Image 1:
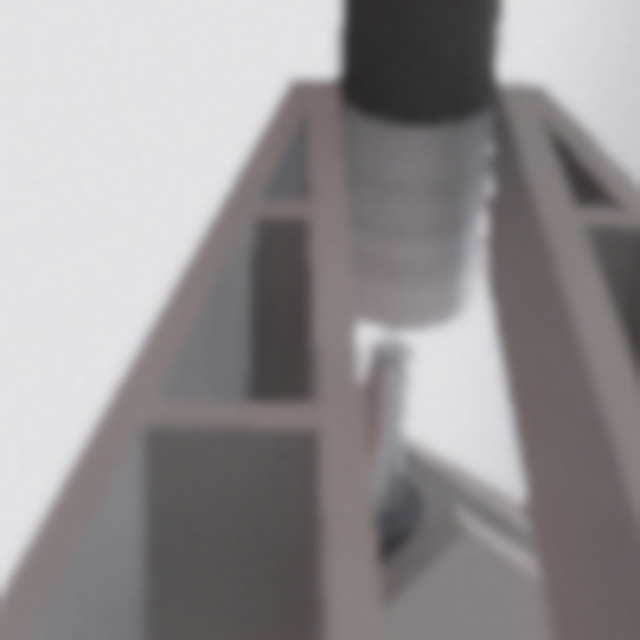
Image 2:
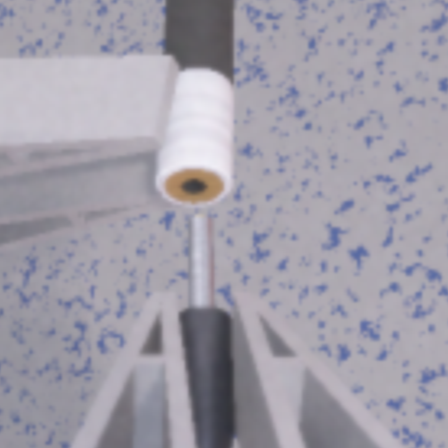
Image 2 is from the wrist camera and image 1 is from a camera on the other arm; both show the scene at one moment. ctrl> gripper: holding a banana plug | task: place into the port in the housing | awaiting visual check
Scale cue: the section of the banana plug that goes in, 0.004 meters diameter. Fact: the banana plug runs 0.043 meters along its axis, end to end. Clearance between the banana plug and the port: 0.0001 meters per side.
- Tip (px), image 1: [391, 345]
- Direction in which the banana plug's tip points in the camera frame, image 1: [0.04, -0.82, -0.57]
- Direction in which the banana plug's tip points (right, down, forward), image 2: [0.03, -0.90, 0.43]
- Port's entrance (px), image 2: [194, 186]
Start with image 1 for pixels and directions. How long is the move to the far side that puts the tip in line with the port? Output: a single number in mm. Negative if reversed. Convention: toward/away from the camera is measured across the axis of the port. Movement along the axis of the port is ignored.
-1.1
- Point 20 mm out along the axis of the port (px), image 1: [386, 479]
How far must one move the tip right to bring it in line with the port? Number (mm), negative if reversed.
0.4
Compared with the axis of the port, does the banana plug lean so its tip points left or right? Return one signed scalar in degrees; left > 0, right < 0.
-1
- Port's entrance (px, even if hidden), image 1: [400, 291]
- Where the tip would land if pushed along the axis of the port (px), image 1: [396, 283]
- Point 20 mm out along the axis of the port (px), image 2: [190, 294]
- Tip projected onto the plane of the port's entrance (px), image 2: [200, 185]
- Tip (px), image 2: [200, 219]
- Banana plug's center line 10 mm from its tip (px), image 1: [382, 435]
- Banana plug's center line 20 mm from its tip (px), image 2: [202, 331]
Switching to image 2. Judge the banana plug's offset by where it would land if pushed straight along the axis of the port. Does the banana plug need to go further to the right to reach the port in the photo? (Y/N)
N
